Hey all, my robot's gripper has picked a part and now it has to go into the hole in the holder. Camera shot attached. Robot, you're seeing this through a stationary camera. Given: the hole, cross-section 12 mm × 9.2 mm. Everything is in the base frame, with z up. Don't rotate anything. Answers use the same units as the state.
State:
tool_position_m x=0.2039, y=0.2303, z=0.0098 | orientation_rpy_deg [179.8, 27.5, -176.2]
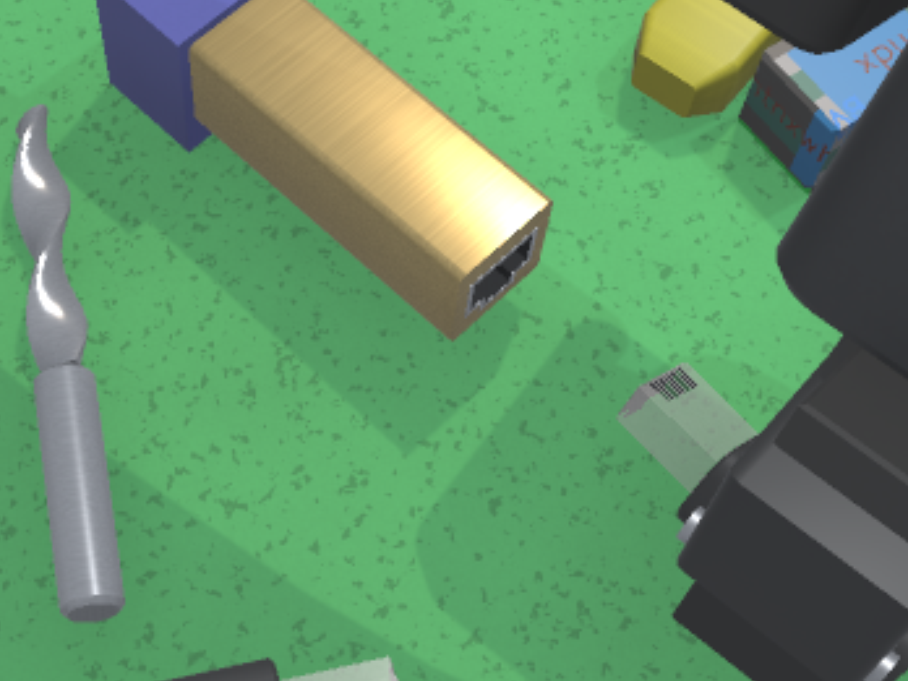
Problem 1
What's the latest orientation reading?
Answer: [179.8, 27.5, -176.2]
